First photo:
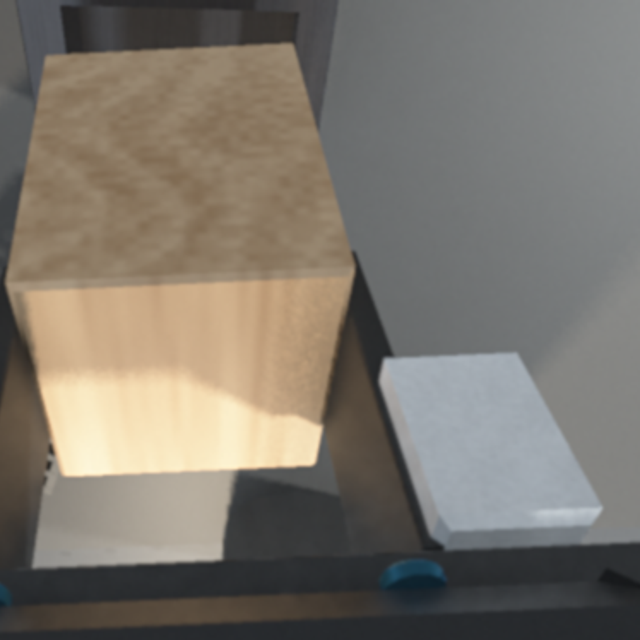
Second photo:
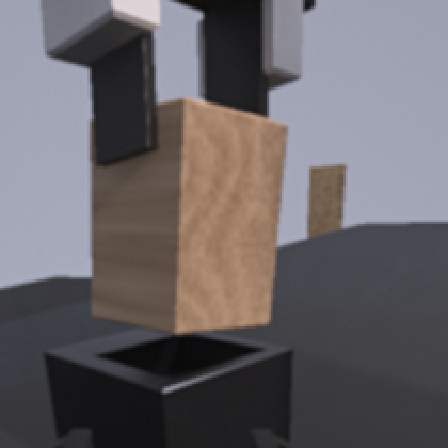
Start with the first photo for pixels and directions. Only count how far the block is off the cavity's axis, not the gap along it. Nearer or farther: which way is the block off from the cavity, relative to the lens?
Farther
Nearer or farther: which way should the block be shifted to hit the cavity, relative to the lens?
Nearer
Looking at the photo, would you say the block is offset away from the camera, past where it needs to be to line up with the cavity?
Yes
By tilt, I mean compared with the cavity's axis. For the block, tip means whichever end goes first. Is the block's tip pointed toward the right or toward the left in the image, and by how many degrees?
Toward the left, 7°
